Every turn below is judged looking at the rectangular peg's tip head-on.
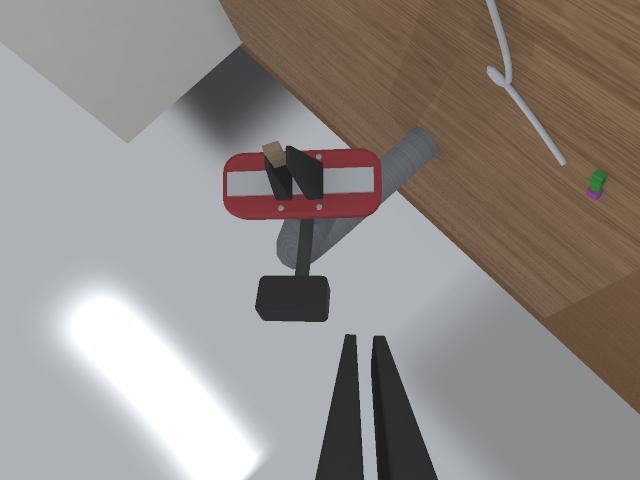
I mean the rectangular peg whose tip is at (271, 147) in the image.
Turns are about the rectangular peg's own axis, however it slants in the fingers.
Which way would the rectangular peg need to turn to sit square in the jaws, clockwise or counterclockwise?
clockwise
